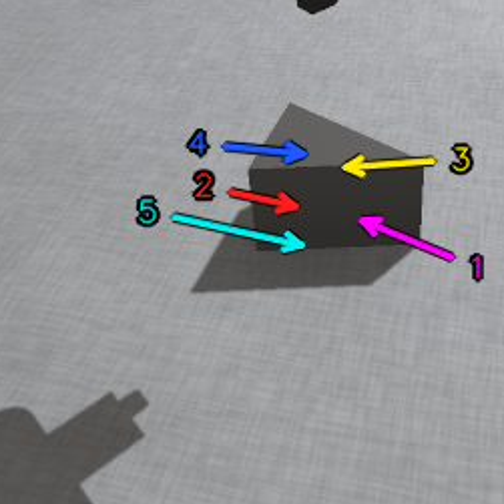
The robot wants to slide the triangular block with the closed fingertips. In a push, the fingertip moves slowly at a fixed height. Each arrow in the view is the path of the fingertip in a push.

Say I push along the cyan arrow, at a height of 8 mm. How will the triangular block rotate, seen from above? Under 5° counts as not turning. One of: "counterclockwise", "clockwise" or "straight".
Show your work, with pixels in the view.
The push goes from (174, 217) to (301, 245).
In the view, it goes mostly right.
The center of mass is at (321, 184). Projected to the push's height, it's at (322, 210).
The push's line passes below the center of mass.
Pushing right, below the center of mass, turns it counterclockwise.
Answer: counterclockwise
